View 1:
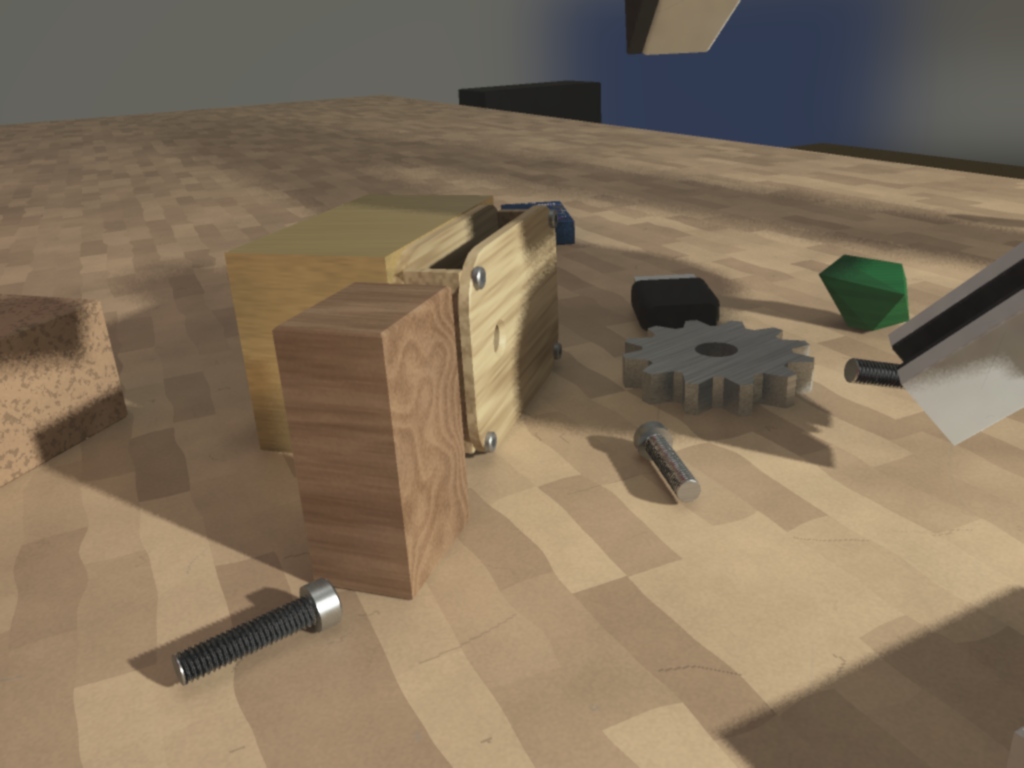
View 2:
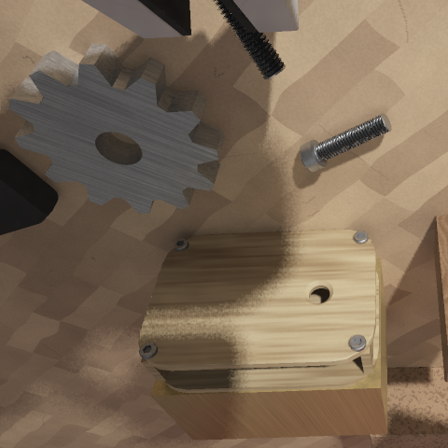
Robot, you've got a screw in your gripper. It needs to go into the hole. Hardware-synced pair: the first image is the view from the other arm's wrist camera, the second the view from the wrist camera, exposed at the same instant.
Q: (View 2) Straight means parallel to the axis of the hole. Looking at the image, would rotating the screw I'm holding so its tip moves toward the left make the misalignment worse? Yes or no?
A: No

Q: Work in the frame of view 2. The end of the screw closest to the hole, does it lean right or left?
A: It leans right.

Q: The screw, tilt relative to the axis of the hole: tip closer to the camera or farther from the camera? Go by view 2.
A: closer

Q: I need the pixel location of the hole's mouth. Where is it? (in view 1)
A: [499, 338]

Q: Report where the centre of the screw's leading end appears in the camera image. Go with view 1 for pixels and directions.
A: [850, 370]

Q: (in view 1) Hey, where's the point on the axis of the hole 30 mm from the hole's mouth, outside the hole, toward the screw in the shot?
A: [612, 345]

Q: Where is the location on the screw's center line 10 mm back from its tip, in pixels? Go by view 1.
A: [889, 375]

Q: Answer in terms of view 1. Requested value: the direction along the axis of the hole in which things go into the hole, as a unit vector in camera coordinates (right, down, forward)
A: [-0.96, -0.07, 0.29]

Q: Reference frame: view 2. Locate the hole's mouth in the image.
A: [318, 292]

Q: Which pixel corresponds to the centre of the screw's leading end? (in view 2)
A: [275, 72]

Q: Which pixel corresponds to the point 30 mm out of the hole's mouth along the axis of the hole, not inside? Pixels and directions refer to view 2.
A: [303, 237]

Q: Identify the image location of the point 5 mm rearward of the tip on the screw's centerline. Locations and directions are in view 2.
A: [262, 53]

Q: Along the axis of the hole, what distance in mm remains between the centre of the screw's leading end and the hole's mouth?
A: 86 mm

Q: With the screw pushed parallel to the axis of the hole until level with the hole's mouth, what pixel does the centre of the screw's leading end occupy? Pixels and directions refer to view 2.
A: [328, 287]

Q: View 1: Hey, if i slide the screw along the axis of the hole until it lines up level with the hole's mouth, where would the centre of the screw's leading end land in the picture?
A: [496, 349]
